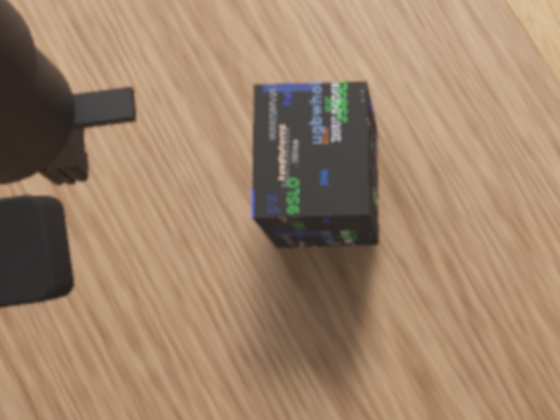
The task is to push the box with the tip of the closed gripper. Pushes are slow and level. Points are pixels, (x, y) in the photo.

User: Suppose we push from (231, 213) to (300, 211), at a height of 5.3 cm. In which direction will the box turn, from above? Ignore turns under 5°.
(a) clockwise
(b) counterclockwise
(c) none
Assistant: b

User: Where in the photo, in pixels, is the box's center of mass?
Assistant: (319, 168)

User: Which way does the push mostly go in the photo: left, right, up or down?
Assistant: right
